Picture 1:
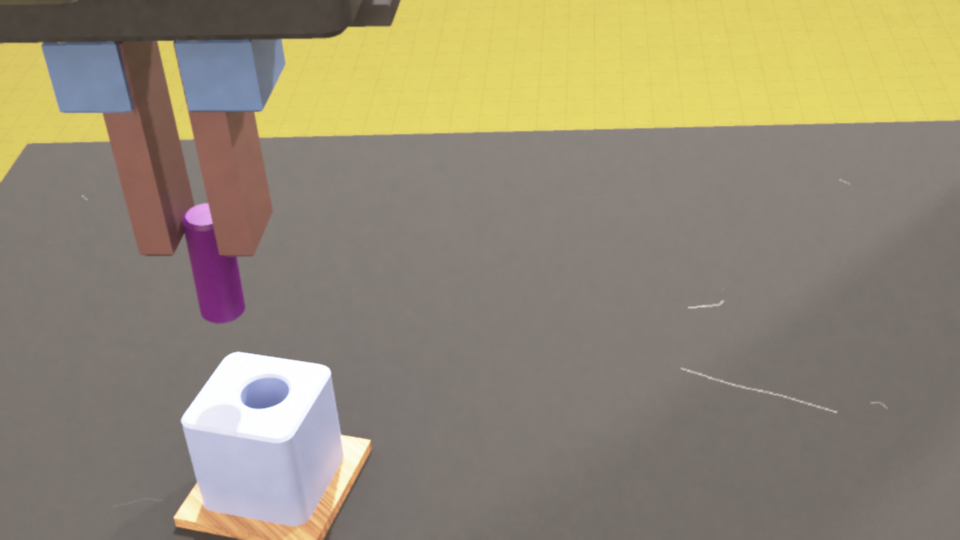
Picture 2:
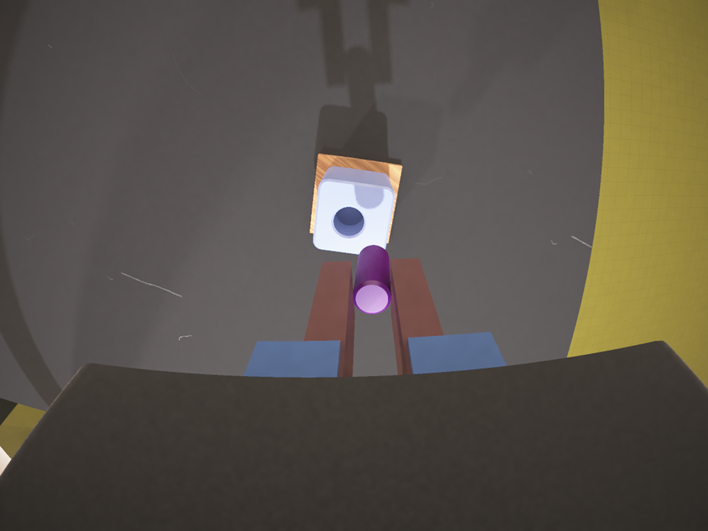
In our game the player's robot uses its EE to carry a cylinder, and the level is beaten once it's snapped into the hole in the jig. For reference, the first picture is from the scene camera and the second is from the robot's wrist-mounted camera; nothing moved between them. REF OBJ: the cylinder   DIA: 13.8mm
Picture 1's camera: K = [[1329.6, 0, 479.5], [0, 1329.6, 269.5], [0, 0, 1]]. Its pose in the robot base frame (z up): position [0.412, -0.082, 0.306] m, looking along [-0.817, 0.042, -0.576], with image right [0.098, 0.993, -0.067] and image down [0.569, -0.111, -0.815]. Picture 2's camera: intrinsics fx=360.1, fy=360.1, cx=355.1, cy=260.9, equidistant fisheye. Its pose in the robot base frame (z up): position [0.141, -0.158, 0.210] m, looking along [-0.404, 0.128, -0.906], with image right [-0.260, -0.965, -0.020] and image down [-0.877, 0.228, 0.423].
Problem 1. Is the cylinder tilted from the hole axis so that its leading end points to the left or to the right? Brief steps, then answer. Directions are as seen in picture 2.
Leading end at x=373, y=258
30 mm back along its center line: x=372, y=290
If it were straight, that would be at x=375, y=291
The difference has a component of 3.5 px to the left
At about 2.7 px/mm, that's 3.5 / 2.7 = 1.3 mm
Its rear end leans asin(1.3 / 30) = 2° that way, so its leading end points to the right
Final answer: right
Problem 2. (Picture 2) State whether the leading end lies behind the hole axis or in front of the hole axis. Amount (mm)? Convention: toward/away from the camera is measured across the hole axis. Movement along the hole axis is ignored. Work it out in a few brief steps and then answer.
Picture 2: leading end at x=373, y=258, hole at x=348, y=222
Picture 1: leading end at x=223, y=312, hole at x=264, y=390
Let g be the gap along the axis, d the offset away from picture 2's camera, and s the offset to the right in picture 2
s ≈ 12.0 mm
In picture 2 it looks 14.6 mm out along the axis: 0.32 g + 0.94 d - 0.1 s = 14.6
In picture 1 it looks 26.5 mm out along the axis: 0.78 g + 0.57 d + 0.27 s = 26.5
Solving: g = 23.3 mm, d = 8.9 mm
Final answer: behind, 8.9 mm
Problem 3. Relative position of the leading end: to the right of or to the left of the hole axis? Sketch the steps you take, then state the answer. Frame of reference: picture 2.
Leading end at x=373, y=258, hole at x=348, y=222
Gap along the axis ≈ 23.6 mm
Pushed straight in, it lands at x=372, y=238
Its miss has a component of 24.0 px to the right
Scale that way ≈ 2.0 px/mm
Offset = 24.0 / 2.0 = 12.0 mm
Final answer: right
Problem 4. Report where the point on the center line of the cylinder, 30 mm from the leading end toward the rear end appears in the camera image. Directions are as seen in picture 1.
x=208, y=232
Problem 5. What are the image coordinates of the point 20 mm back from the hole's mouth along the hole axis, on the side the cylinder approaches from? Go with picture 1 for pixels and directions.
x=253, y=340
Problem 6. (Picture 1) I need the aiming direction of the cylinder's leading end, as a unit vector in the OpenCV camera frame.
[0.03, 0.80, 0.60]
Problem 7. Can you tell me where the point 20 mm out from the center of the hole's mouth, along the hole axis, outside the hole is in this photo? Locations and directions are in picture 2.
x=347, y=236
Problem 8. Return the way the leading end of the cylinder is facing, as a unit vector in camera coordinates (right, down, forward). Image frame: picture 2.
[0.06, -0.40, 0.91]
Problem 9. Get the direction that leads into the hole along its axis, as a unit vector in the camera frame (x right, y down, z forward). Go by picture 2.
[0.02, -0.42, 0.91]
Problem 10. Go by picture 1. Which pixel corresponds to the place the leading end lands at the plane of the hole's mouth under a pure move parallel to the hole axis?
x=236, y=370
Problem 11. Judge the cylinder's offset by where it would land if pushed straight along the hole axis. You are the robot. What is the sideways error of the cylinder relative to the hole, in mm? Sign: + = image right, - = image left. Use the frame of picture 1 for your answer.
-7.0 mm
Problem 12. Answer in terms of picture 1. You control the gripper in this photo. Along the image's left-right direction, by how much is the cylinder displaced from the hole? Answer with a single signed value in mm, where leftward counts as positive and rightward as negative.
+7.0 mm
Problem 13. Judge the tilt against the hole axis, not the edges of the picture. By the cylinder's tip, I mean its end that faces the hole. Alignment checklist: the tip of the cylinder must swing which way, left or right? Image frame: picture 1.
right
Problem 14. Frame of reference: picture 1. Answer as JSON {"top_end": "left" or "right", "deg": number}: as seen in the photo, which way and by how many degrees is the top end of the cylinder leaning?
{"top_end": "right", "deg": 2}
